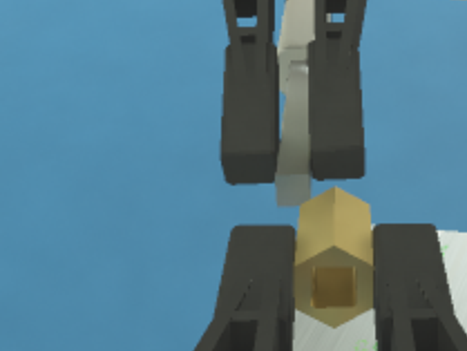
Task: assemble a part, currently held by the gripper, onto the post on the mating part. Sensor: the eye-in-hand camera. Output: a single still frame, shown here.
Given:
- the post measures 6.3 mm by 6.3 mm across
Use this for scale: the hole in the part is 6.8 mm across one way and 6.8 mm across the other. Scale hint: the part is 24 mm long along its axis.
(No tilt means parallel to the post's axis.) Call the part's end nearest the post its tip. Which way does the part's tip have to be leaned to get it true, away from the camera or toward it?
Toward
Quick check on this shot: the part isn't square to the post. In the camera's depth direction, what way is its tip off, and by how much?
Away from the camera, 2°
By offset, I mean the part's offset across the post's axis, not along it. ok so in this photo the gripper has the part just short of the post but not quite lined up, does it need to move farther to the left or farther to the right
farther to the left
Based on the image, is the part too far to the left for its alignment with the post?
No
